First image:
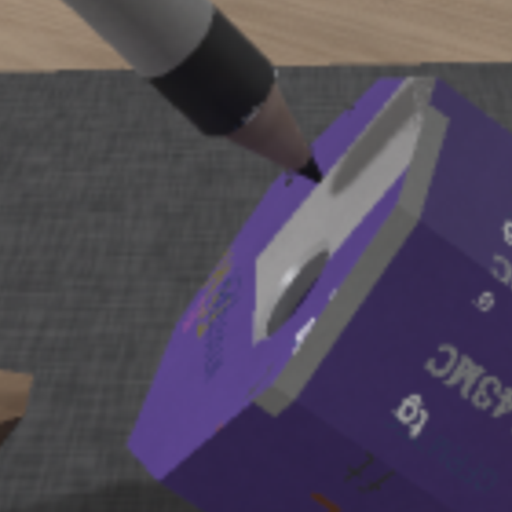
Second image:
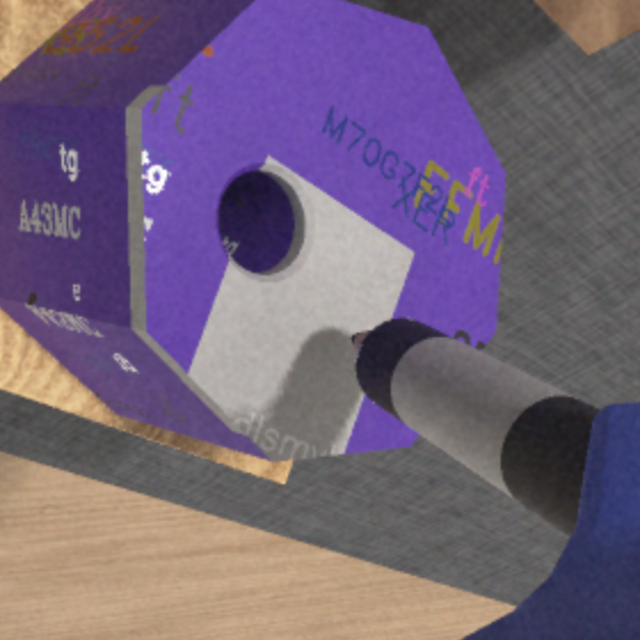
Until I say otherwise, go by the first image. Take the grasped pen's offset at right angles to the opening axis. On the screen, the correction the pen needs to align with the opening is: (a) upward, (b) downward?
(b) downward

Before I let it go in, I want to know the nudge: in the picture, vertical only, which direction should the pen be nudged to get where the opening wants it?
Down

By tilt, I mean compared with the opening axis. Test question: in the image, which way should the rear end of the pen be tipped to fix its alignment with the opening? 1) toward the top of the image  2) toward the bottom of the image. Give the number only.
2

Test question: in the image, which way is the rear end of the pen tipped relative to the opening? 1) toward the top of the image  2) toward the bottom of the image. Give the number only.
1

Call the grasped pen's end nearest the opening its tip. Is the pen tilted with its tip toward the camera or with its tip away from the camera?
It's tilted 20° with its tip away from the camera.

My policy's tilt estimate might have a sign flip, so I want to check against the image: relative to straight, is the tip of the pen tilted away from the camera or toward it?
The tip is tilted away from the camera.

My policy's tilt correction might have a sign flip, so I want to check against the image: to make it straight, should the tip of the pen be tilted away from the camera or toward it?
The tip should be tilted toward the camera.

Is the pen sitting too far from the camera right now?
Yes
